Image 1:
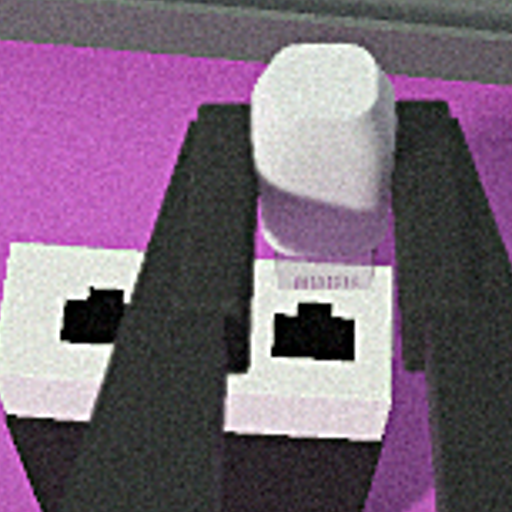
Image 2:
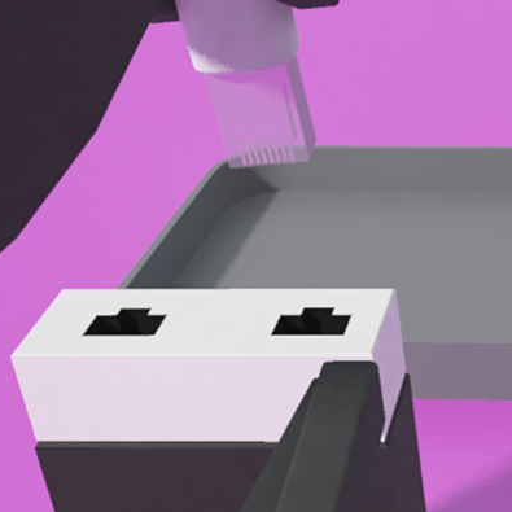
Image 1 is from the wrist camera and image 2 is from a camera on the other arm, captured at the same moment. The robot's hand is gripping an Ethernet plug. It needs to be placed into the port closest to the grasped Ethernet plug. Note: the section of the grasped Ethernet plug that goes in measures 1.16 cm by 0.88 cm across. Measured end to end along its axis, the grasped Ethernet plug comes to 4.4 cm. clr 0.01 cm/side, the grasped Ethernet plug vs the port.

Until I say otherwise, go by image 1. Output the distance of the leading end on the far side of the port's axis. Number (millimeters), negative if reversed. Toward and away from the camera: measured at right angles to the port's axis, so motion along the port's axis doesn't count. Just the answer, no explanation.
-4.1
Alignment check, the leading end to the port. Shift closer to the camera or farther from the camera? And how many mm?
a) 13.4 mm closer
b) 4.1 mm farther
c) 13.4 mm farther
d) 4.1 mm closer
b
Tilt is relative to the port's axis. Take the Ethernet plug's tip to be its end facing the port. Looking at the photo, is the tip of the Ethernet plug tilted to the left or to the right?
To the right.
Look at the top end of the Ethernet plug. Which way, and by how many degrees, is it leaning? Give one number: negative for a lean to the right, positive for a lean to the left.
+3.4°
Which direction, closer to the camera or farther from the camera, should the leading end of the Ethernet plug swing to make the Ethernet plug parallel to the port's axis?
closer
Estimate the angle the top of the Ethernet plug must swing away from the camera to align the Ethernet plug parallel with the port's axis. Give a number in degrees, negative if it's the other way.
3.9
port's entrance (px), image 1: [313, 337]
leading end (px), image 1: [325, 265]
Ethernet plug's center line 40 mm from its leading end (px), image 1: [323, 101]
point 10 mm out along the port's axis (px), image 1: [317, 307]
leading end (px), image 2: [274, 154]
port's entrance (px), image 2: [311, 324]
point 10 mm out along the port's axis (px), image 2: [302, 269]
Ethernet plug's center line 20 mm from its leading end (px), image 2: [239, 22]
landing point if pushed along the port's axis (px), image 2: [305, 337]
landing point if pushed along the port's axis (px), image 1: [311, 363]
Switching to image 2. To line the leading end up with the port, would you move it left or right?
right
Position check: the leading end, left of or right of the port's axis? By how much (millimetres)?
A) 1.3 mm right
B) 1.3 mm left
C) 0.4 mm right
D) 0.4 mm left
B
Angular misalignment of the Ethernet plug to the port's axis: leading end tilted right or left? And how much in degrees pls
right, 4.6°
